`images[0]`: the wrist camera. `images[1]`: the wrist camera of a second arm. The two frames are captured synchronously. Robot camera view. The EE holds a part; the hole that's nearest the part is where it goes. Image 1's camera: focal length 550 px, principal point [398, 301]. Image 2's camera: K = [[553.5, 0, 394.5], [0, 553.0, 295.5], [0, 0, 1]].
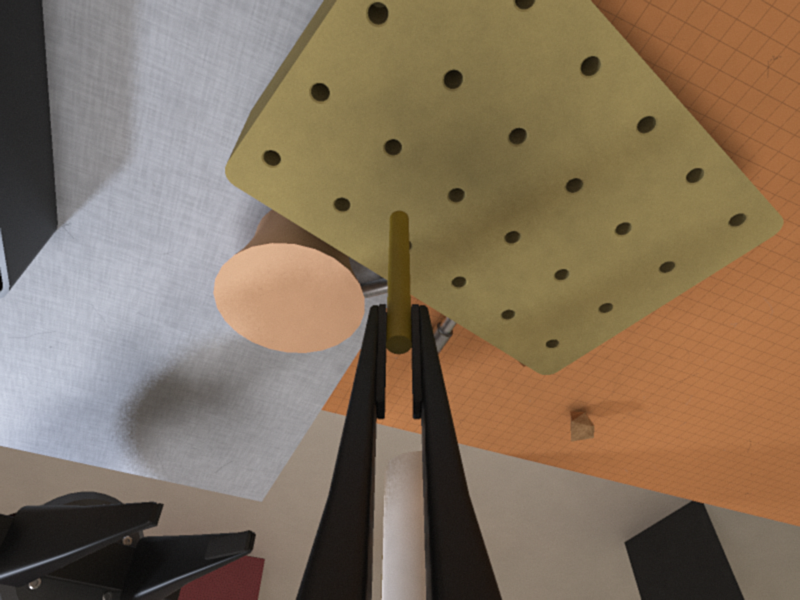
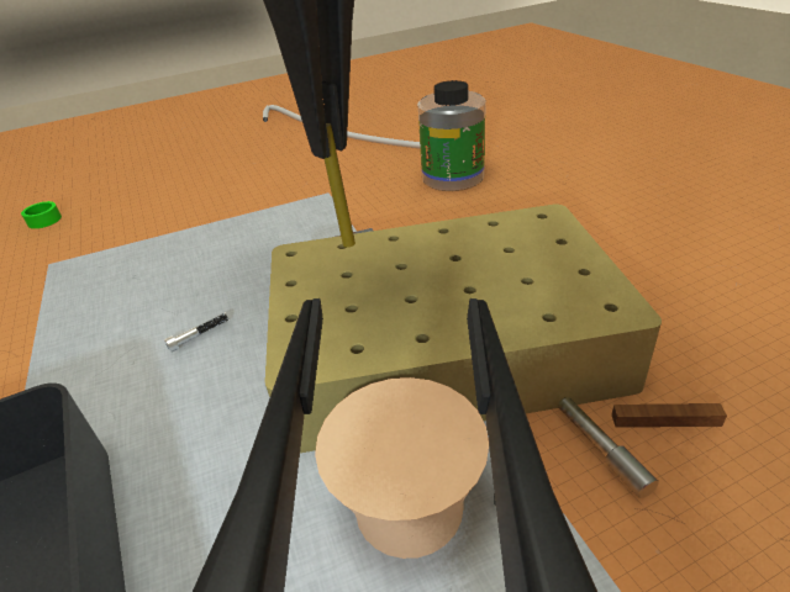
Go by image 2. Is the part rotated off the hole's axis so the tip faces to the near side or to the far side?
near side
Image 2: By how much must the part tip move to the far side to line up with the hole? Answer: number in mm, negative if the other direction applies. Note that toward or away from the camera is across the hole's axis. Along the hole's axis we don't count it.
1
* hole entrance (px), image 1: [393, 148]
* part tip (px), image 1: [399, 219]
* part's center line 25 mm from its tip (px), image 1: [399, 263]
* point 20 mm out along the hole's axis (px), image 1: [392, 176]
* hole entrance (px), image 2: [351, 308]
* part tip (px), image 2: [349, 244]
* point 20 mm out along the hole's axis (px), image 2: [346, 277]
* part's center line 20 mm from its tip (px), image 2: [341, 206]
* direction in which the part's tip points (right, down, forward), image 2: [0.14, 0.82, 0.56]
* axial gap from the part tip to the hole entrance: 40 mm
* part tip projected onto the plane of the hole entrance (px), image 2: [359, 308]
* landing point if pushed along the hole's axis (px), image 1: [399, 156]
